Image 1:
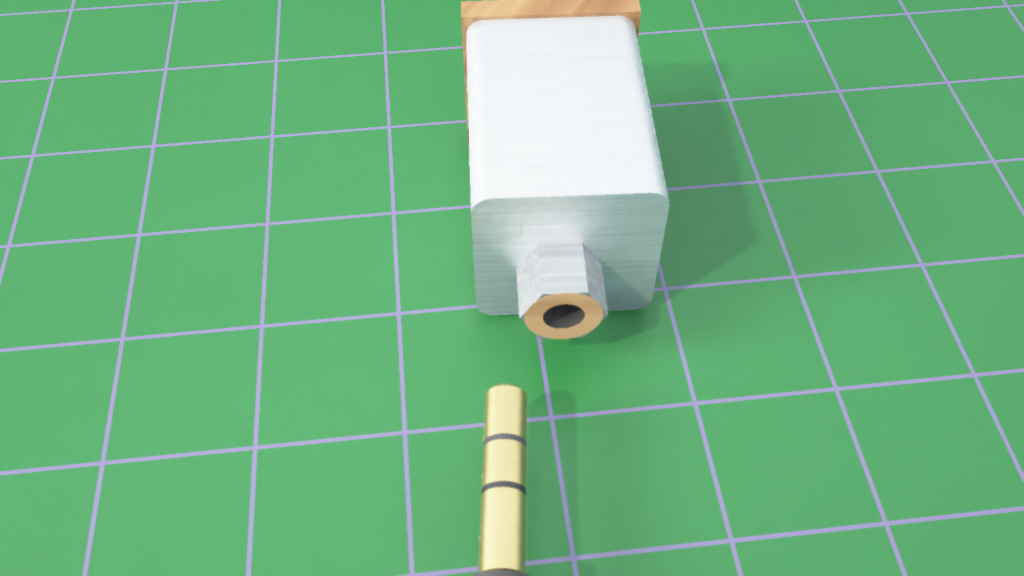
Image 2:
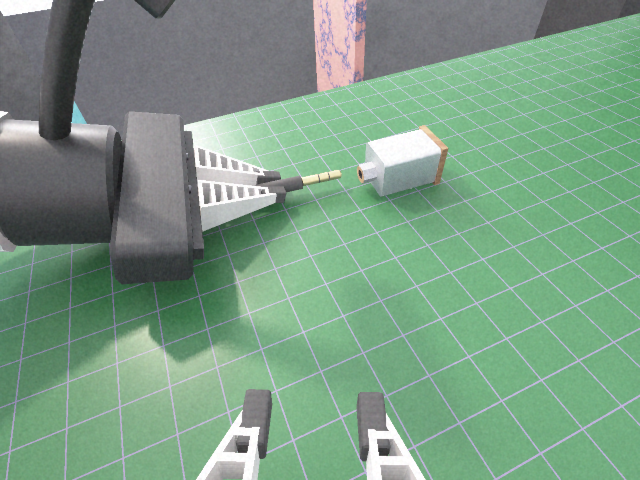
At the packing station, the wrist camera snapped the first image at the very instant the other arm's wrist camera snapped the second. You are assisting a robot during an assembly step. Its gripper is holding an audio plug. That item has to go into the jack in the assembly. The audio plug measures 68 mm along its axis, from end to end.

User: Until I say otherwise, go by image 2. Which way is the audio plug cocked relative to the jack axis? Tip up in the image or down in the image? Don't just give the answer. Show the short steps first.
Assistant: Tip at x=340, y=173
30 mm back along its center line: x=301, y=182
If it were straight, that would be at x=301, y=183
The difference has a component of 1.7 px up in the image
At about 1.4 px/mm, that's 1.7 / 1.4 = 1.2 mm
Its tail end leans asin(1.2 / 30) = 2° that way, so its tip points down in the image
So: Down
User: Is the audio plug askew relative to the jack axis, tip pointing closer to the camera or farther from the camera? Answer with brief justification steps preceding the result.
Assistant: If it were straight, the audio plug would be seen about 73° from end-on
It's seen about 76° from end-on
Its tail end leans 76 - 73 = 3° farther from the camera, so its tip points closer to the camera
So: Closer
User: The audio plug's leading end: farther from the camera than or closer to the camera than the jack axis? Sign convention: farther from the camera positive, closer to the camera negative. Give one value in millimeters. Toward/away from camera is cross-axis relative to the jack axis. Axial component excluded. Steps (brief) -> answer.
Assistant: Image 2: tip at x=340, y=173, jack at x=360, y=174
Image 1: tip at x=506, y=391, jack at x=563, y=316
Let g be the gap along the axis, d the offset away from image 2's camera, and s the offset downward in image 2
s ≈ -4.0 mm
In image 2 it looks 13.9 mm out along the axis: 0.94 g + 0.34 d = 13.9
In image 1 it looks -9.8 mm across the axis (right is positive): -0.82 d + 0.58 s = -9.8
Solving: g = 11.5 mm, d = 9.1 mm
So: 9.1
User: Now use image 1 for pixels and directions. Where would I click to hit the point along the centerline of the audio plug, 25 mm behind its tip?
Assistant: x=502, y=547
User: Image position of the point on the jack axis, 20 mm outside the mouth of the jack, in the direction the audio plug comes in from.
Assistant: x=574, y=428
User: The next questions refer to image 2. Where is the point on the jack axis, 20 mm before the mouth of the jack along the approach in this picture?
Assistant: x=334, y=181
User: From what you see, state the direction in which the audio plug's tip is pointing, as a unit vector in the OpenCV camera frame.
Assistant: [0.96, -0.23, 0.15]
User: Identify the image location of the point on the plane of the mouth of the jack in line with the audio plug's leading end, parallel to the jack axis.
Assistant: x=355, y=170
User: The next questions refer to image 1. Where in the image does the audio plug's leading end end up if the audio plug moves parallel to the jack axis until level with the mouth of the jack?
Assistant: x=503, y=329
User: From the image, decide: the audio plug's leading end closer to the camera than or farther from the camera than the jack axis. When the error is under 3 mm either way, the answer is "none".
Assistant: none
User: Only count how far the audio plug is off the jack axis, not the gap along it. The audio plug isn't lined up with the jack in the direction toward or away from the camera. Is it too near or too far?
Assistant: Too far
